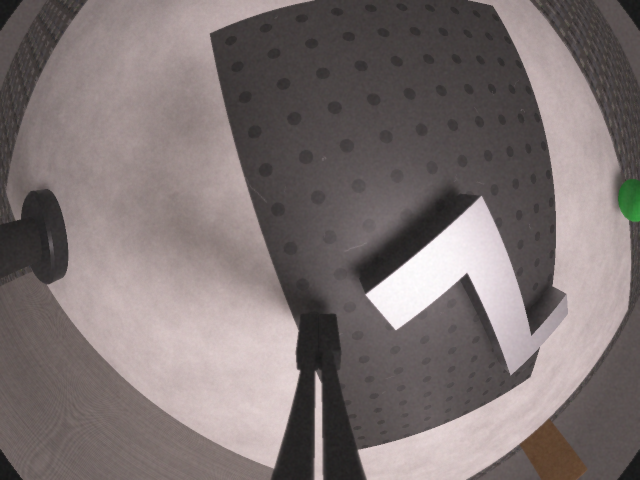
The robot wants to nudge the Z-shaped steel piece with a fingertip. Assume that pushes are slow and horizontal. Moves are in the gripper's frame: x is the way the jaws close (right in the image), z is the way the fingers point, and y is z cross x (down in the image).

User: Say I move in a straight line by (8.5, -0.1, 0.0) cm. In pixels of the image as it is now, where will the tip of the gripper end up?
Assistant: (457, 312)

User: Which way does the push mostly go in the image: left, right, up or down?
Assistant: right

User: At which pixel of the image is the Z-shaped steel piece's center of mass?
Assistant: (498, 304)

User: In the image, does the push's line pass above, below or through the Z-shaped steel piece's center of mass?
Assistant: Through it

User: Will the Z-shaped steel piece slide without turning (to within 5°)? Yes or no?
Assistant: Yes

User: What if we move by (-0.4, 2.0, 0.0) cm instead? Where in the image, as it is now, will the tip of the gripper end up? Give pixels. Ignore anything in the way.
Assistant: (311, 351)

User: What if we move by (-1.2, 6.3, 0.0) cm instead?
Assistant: (300, 395)
